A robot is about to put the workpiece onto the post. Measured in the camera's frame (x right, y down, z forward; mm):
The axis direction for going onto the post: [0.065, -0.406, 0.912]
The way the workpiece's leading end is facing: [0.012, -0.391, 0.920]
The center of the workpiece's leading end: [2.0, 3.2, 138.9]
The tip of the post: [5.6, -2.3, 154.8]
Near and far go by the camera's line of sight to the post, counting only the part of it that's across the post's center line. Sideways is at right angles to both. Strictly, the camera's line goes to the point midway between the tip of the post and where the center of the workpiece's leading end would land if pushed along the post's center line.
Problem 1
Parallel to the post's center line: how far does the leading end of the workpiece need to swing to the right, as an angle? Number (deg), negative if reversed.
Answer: +2.9
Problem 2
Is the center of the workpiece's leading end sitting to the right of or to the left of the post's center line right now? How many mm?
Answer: 3 mm left
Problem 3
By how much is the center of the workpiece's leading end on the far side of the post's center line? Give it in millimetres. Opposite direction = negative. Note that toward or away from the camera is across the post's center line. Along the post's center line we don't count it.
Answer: -1
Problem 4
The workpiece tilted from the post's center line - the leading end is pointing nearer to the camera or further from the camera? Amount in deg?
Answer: 1.2° further
